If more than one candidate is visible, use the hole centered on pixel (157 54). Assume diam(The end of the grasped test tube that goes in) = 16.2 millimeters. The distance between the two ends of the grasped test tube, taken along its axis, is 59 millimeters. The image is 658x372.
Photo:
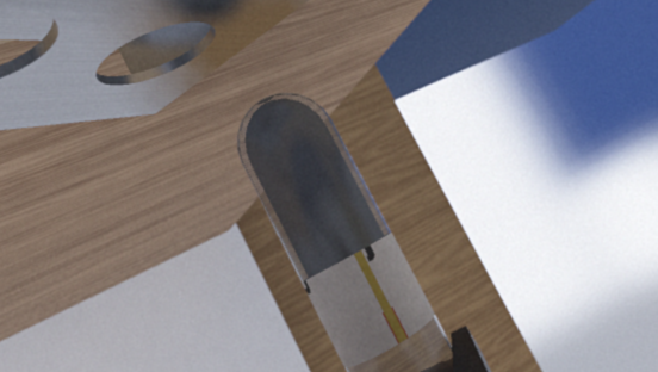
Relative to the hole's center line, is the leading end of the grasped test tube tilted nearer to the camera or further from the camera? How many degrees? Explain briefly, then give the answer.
If it were straight, the grasped test tube would be seen about 76° from end-on
It's seen about 76° from end-on
Its tail end leans 76 - 76 = 0°
Final answer: 0°
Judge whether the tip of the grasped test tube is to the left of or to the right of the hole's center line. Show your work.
Leading end at [265, 99], hole at [157, 54]
Gap along the axis ≈ 8.2 mm
Pushed straight in, it lands at [243, 57]
Its miss has a component of 74.5 px to the right
Scale that way ≈ 6.72 px/mm
Offset = 74.5 / 6.72 = 11.1 mm
Final answer: Right
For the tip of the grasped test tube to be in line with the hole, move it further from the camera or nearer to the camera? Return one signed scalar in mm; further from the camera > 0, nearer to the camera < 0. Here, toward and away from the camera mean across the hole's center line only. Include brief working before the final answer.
Leading end at [265, 99], hole at [157, 54]
Gap along the axis ≈ 8.2 mm
Pushed straight in, it lands at [243, 57]
Its miss has a component of 37.0 px further from the camera
Scale that way ≈ 2.18 px/mm
Offset = 37.0 / 2.18 = 17.0 mm
Final answer: -17.0
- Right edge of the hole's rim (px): [214, 29]
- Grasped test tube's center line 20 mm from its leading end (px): [321, 206]
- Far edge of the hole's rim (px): [170, 71]
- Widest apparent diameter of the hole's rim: 127 px
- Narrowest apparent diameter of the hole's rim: 44 px
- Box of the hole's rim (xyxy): [95, 22, 215, 85]
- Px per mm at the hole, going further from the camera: 2.7
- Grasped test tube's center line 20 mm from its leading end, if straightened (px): [321, 206]
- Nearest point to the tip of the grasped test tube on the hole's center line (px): [183, 106]
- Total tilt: 0°
